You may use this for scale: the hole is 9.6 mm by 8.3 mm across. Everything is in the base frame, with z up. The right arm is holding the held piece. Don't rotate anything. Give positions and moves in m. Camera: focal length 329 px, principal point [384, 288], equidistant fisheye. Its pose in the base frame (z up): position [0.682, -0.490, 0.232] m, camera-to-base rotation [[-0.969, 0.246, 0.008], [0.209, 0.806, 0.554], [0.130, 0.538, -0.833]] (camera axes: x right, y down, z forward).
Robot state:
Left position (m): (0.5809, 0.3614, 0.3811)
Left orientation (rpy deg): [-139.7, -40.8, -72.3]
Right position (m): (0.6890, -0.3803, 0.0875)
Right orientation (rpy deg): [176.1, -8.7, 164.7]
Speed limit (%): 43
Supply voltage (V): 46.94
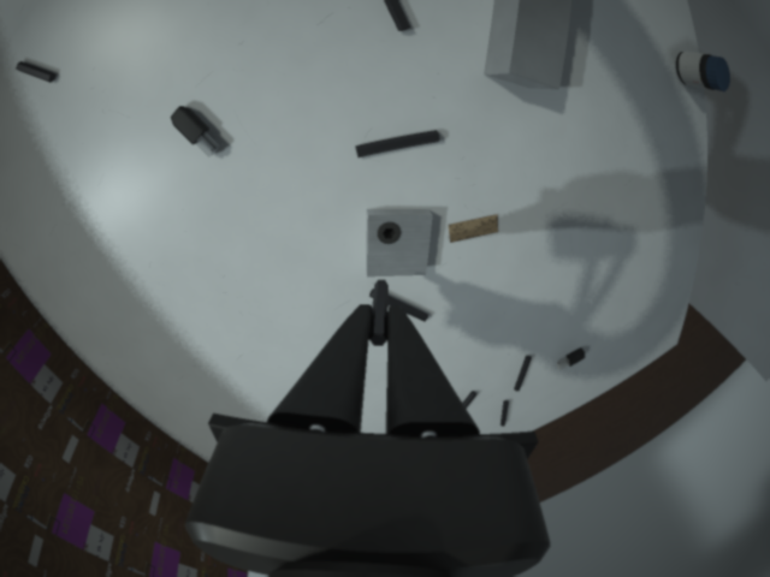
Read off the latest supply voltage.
46.94 V
